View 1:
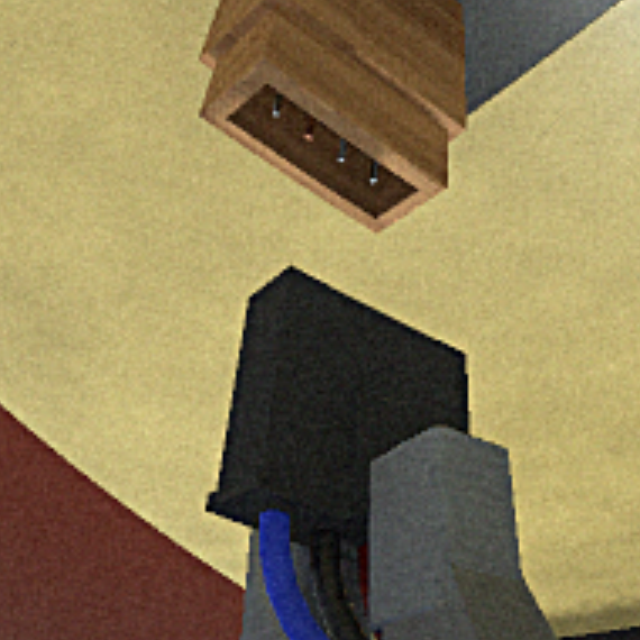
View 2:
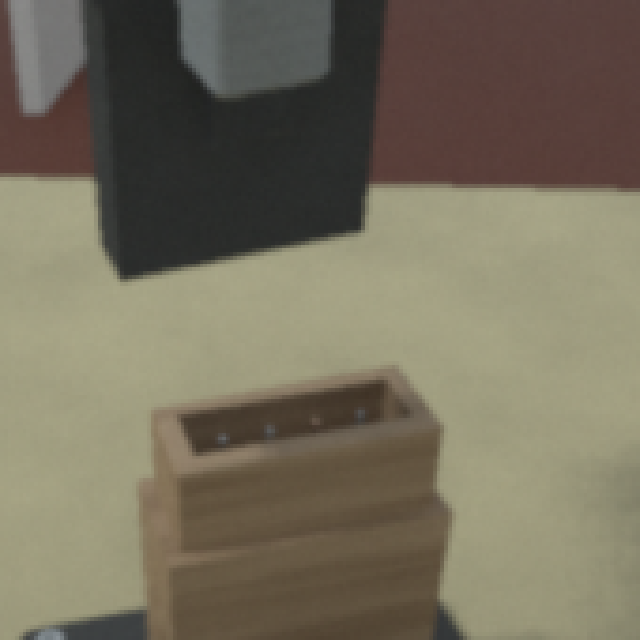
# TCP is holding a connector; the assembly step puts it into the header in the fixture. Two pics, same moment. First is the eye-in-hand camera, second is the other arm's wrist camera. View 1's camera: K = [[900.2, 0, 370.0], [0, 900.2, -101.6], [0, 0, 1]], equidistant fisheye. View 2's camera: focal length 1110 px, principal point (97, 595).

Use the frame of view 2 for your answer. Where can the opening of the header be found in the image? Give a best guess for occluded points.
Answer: (292, 415)
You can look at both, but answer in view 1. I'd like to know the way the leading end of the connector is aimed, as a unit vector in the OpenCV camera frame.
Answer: [0.03, -0.44, 0.90]
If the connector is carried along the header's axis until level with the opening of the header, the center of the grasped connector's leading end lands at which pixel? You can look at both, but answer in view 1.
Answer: (374, 182)
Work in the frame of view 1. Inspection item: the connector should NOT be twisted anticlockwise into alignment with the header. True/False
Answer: True
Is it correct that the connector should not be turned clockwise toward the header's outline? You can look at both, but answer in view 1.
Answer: No
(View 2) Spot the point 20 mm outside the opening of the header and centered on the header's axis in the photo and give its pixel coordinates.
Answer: (299, 265)
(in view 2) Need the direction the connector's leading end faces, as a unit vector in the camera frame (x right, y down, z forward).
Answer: [0.08, 0.70, 0.71]
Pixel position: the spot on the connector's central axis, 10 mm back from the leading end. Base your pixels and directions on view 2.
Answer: (231, 149)
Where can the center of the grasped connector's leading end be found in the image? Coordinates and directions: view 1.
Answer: (360, 326)
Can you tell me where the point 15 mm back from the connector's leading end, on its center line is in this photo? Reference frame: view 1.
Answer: (355, 430)
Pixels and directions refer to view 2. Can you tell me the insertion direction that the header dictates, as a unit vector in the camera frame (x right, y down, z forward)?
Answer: [0.08, 0.73, 0.68]
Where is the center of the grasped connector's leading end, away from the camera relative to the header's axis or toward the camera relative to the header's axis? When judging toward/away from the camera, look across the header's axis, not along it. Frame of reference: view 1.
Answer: away
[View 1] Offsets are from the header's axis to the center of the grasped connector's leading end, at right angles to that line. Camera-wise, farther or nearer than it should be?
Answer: Farther
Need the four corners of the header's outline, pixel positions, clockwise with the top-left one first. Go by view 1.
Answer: (225, 118), (266, 83), (419, 190), (375, 219)
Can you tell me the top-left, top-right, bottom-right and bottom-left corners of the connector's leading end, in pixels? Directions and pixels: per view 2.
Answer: (100, 246), (332, 199), (364, 234), (120, 283)
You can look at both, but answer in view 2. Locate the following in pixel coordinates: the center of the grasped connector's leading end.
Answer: (230, 240)
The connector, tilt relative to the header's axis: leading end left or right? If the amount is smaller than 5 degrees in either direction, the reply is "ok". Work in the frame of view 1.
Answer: ok
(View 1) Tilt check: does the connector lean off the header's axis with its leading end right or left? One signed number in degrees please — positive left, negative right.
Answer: 2
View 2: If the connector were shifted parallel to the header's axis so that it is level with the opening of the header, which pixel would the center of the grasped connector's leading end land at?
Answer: (231, 432)
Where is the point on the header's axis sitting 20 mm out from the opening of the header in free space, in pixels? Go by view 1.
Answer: (306, 268)
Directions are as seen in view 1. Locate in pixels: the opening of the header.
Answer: (324, 156)
